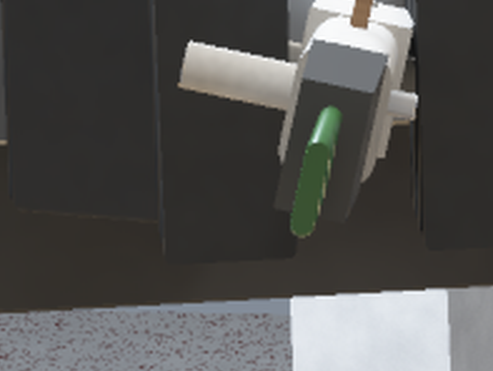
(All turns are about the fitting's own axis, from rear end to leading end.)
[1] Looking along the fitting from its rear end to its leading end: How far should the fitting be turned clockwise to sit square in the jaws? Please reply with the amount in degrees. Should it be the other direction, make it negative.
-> 15
